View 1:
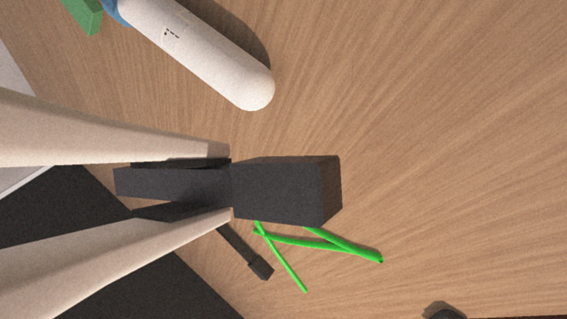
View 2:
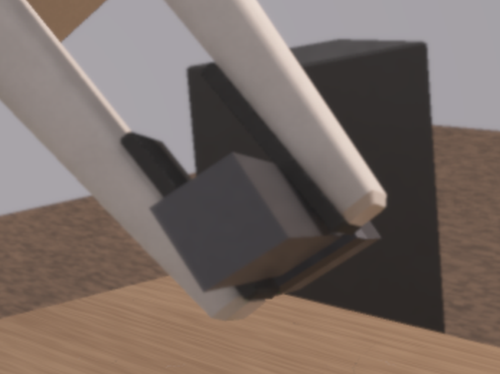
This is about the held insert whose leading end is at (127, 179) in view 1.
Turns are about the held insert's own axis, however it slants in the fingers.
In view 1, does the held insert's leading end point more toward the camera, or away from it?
away
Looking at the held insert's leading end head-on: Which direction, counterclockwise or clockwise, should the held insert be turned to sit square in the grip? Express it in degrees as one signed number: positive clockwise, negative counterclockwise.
-5.8
